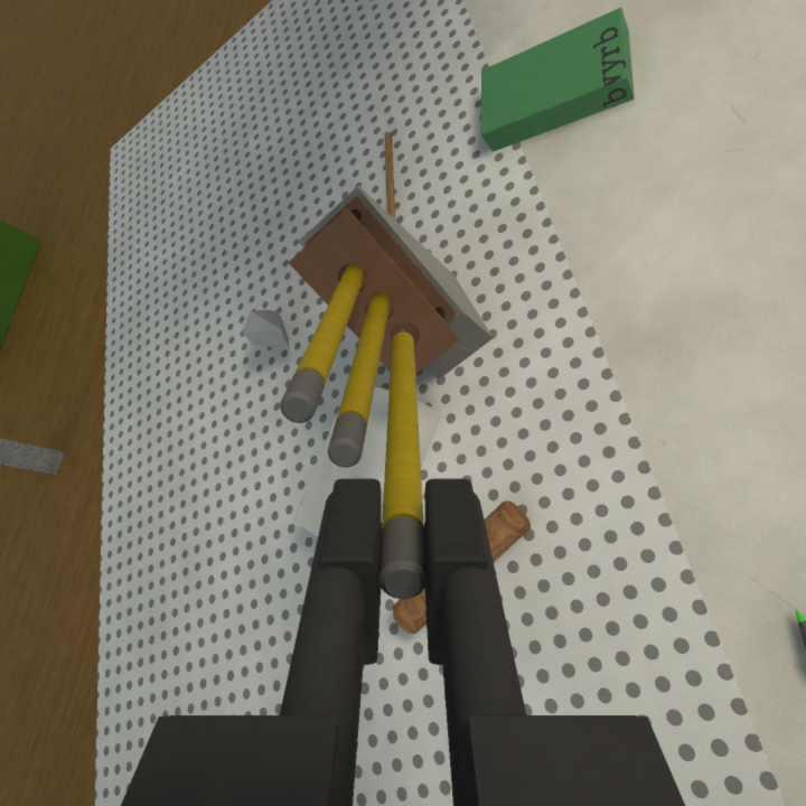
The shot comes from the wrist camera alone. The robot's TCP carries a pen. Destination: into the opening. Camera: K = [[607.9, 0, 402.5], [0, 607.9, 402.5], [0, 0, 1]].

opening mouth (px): [404, 335]
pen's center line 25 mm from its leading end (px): [402, 351]
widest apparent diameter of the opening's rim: 29 px
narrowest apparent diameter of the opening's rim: 28 px
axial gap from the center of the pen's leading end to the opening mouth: 9.4 mm
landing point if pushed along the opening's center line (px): [403, 322]
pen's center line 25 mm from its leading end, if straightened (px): [400, 355]
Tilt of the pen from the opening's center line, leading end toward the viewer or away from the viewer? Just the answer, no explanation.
away
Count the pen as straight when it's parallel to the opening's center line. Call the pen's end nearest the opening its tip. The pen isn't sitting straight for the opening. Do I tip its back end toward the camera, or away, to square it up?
Away
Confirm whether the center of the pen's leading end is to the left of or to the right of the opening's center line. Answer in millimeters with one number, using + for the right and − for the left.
-0.7
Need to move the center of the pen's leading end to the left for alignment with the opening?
no
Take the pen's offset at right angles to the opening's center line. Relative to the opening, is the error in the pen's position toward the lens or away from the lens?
Toward the lens
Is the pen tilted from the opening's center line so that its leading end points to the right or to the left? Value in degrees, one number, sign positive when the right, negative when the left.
-2
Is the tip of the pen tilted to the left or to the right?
The tip is tilted to the left.
